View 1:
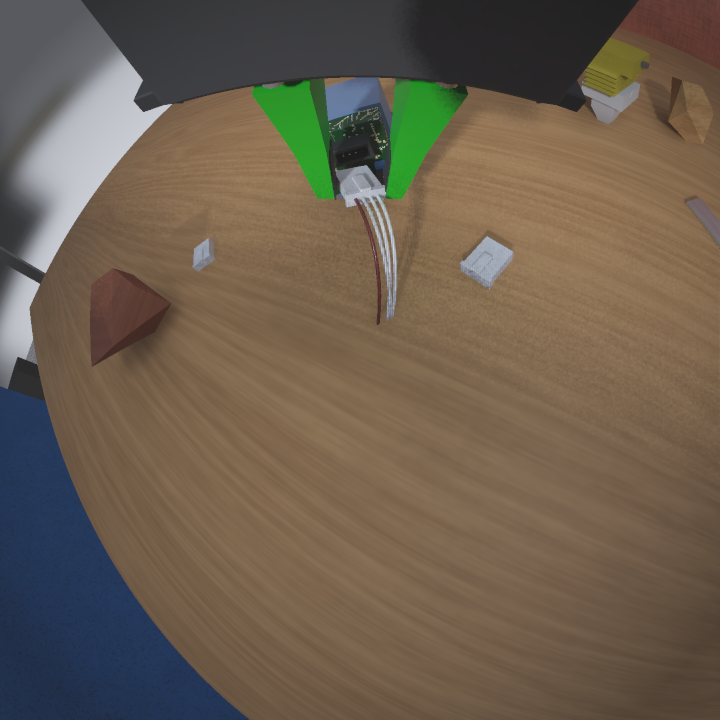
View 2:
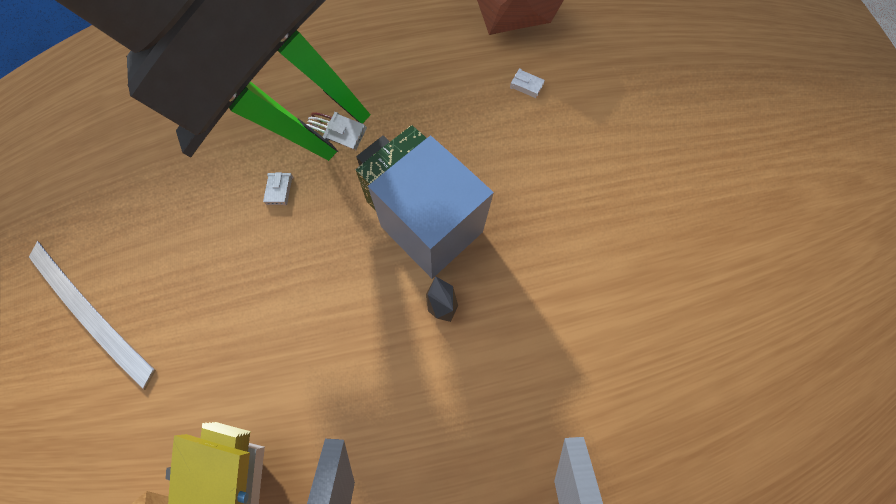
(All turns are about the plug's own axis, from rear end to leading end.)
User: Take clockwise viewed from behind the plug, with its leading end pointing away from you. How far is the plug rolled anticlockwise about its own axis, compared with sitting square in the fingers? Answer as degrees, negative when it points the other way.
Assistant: 1
